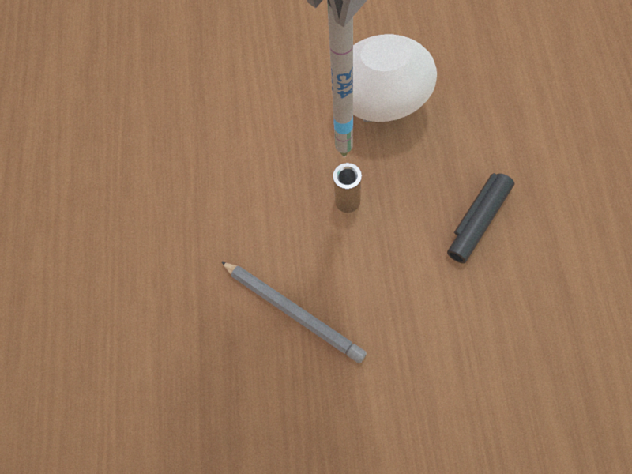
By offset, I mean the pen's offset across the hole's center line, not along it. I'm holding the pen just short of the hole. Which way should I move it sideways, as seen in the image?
Right.

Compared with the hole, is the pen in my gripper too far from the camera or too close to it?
It's too close to the camera.

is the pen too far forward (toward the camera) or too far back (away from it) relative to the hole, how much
too far forward, 0.9 mm

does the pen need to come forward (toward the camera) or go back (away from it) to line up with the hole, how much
back, 0.9 mm
